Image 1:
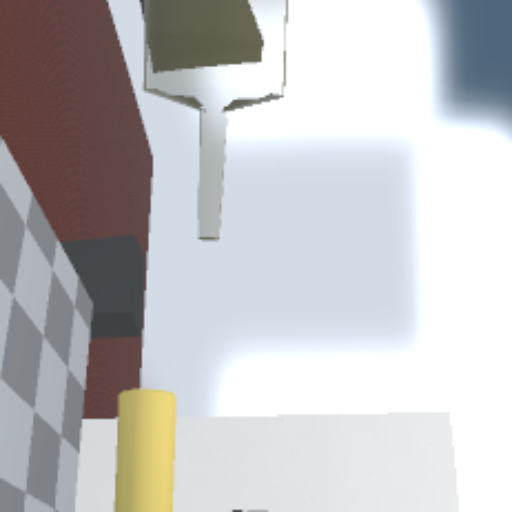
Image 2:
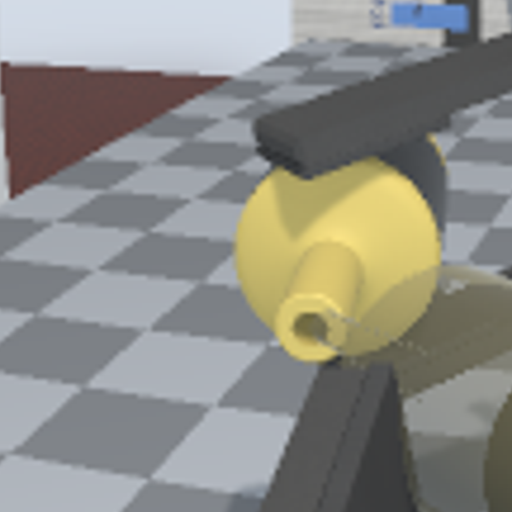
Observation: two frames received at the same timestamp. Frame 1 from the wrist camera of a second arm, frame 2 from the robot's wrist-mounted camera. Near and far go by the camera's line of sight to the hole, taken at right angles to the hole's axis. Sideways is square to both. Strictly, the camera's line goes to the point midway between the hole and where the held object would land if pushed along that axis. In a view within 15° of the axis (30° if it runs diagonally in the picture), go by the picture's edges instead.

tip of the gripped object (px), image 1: (208, 238)
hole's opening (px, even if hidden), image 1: (147, 393)
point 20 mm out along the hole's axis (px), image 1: (152, 279)
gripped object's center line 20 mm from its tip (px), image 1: (213, 117)
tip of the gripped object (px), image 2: (326, 326)
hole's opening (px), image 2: (310, 329)
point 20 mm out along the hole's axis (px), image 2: (287, 395)
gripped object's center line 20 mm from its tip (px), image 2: (420, 374)
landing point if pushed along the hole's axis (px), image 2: (350, 252)
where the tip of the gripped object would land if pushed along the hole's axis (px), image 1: (206, 388)

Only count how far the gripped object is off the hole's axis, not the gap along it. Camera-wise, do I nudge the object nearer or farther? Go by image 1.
farther

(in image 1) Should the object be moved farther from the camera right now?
Yes

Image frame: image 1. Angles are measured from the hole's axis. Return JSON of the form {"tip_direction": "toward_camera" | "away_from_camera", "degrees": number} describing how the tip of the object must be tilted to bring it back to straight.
{"tip_direction": "toward_camera", "degrees": 34}

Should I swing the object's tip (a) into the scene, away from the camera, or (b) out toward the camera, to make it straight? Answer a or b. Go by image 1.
b

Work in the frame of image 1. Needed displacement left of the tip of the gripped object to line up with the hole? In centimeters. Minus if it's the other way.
0.93

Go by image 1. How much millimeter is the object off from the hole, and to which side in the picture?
9.3 mm to the right
